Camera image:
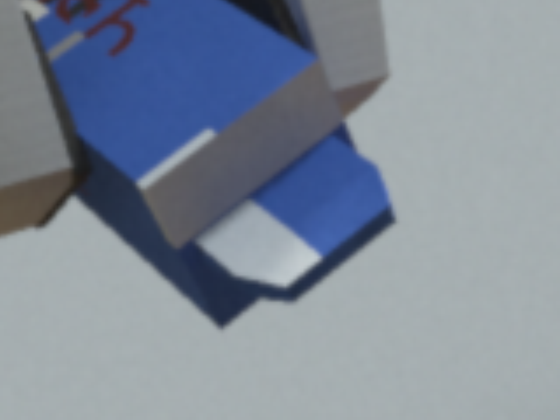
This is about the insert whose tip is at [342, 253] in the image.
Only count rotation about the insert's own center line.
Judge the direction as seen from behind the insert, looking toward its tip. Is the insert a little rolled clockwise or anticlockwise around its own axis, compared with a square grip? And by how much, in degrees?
24 degrees clockwise
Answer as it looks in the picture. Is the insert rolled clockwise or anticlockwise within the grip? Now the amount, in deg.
24 degrees anticlockwise
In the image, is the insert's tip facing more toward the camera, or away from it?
toward
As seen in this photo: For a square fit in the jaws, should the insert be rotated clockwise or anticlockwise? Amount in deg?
24 degrees clockwise
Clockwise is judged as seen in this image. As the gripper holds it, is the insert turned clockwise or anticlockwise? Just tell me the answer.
anticlockwise
